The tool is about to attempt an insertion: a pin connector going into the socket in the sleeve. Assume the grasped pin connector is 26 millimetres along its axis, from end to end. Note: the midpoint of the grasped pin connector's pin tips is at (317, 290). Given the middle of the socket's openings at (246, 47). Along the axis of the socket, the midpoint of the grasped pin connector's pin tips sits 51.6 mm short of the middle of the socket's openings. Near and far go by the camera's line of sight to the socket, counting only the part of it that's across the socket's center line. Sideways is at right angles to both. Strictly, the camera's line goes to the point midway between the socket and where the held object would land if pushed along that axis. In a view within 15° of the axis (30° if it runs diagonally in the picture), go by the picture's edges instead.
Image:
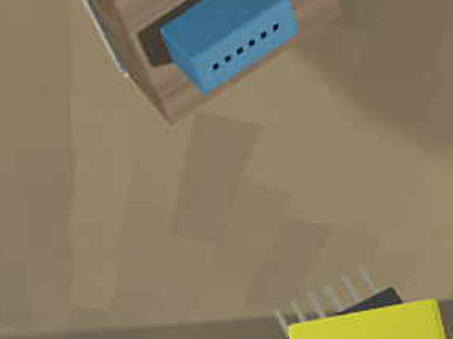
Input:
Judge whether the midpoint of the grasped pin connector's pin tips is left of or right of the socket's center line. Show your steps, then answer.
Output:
Tip at (317, 290), socket at (246, 47)
Gap along the axis ≈ 51.6 mm
Pushed straight in, it lands at (164, 108)
Its miss has a component of 101.6 px left
Scale that way ≈ 5.79 px/mm
Offset = 101.6 / 5.79 = 17.5 mm
=> left

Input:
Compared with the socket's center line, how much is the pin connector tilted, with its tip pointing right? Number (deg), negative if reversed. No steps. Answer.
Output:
+7

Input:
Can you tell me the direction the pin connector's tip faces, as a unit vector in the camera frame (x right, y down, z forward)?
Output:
[-0.31, -0.75, 0.59]

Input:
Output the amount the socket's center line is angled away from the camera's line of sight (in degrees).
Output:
39 deg

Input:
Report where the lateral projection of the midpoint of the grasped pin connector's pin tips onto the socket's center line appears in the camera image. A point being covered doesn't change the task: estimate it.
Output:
(428, 212)
